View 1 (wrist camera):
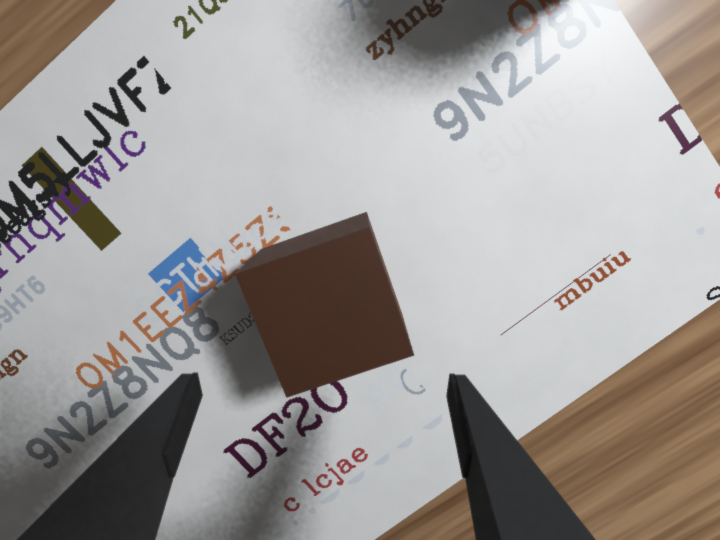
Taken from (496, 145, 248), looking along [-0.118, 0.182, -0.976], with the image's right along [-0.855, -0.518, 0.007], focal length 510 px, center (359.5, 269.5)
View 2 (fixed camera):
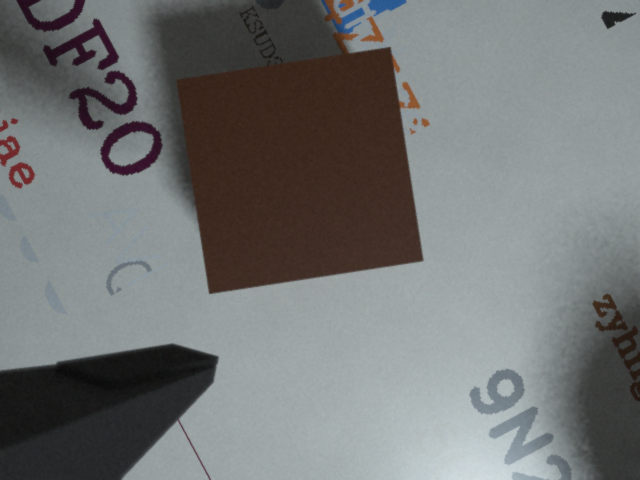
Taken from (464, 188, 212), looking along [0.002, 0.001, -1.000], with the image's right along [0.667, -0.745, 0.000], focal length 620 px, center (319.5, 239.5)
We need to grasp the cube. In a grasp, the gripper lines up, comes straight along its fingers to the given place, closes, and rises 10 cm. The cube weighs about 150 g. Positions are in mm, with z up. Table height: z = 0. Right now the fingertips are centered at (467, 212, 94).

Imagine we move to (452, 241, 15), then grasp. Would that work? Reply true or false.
false

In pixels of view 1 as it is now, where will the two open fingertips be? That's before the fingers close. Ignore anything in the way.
(249, 374) and (413, 375)

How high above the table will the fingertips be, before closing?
15 mm

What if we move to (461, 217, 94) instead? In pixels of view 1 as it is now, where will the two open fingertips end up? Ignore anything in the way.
(211, 402) and (456, 403)
